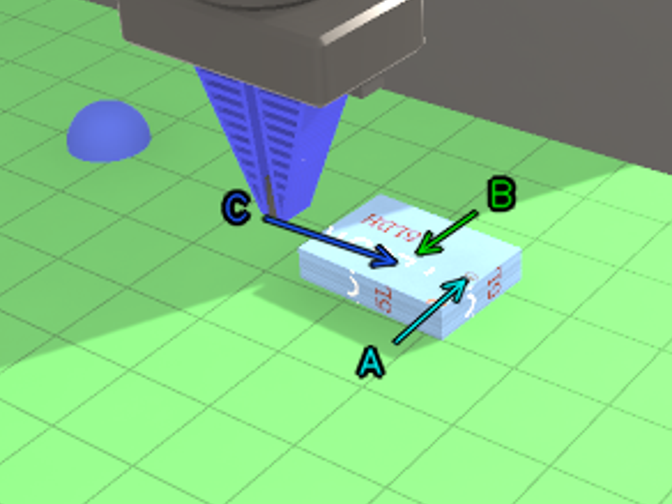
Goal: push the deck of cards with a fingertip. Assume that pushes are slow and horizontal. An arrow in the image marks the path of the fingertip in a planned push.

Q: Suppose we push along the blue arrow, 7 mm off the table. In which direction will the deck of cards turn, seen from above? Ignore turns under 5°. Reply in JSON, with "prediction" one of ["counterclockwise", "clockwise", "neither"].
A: {"prediction": "neither"}
